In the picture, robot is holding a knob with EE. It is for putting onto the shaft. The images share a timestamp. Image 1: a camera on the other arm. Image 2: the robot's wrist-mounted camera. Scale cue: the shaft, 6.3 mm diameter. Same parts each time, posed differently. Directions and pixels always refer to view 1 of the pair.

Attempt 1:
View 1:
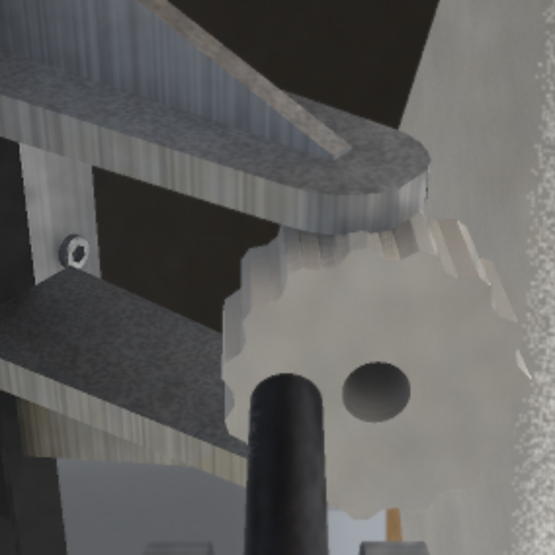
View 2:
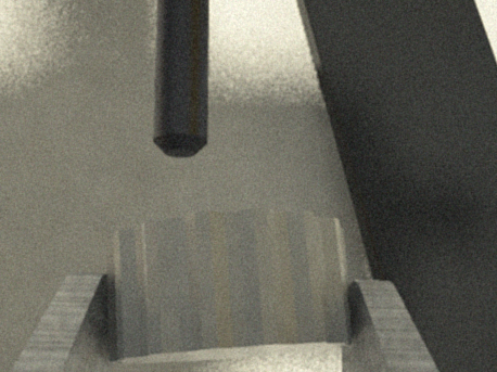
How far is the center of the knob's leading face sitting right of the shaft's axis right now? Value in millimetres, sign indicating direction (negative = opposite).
8.2

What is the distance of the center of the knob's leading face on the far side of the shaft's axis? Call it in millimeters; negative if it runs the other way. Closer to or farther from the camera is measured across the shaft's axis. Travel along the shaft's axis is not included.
5.9

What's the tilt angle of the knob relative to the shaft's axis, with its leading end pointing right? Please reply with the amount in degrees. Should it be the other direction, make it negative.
2

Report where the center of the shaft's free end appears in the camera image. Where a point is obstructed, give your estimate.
(286, 395)

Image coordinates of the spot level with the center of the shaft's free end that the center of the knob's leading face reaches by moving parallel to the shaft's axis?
(381, 444)

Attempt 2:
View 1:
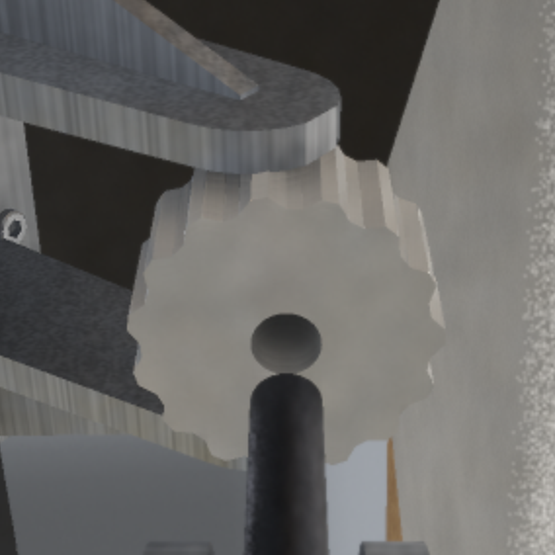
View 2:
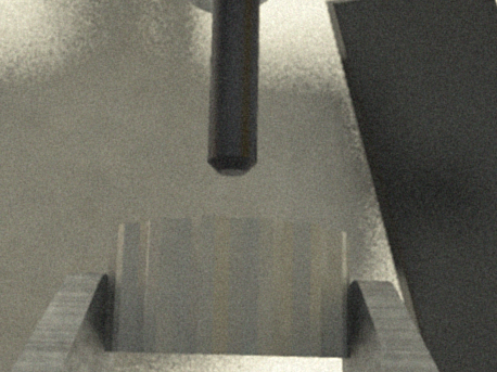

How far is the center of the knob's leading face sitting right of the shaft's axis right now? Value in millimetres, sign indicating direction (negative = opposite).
0.0

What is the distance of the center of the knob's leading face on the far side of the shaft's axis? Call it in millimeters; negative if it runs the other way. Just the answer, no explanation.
0.0

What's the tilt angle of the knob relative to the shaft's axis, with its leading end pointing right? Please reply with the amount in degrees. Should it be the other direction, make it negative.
0

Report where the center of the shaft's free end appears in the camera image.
(286, 395)

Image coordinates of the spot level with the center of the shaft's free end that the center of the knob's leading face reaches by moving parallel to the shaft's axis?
(286, 395)

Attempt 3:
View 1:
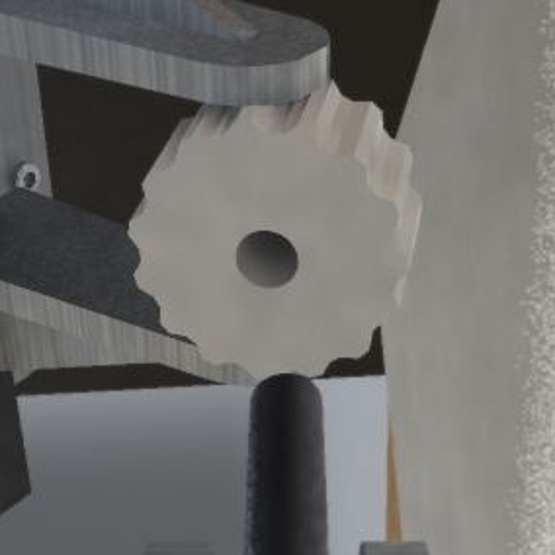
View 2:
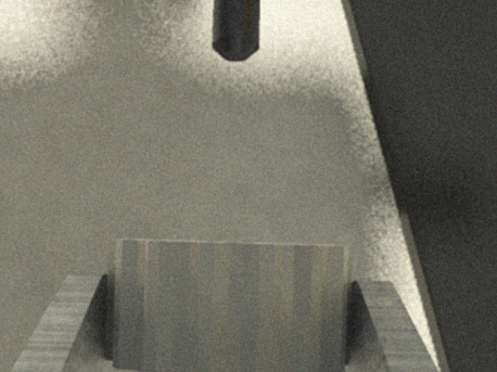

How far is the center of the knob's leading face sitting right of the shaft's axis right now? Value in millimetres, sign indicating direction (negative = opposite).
-2.0

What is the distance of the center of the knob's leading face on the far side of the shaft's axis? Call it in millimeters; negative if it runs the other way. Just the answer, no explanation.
0.0

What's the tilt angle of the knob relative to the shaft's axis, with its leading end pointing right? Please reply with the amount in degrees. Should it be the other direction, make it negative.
-10

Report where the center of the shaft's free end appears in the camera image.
(286, 395)

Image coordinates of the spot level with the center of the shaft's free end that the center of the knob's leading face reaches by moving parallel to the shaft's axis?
(263, 394)

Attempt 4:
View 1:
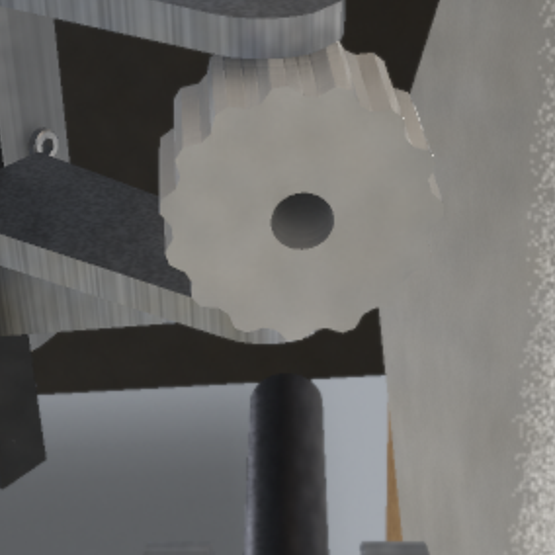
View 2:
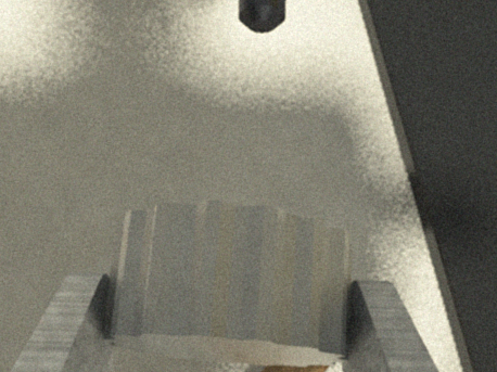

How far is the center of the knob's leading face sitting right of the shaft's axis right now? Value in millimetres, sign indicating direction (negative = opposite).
1.7

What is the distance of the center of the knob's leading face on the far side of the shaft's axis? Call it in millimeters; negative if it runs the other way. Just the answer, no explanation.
-2.9

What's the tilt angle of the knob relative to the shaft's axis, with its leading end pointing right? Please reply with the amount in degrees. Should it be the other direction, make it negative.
4

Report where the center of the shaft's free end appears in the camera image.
(286, 395)

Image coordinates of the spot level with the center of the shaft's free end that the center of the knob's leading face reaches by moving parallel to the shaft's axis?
(305, 366)
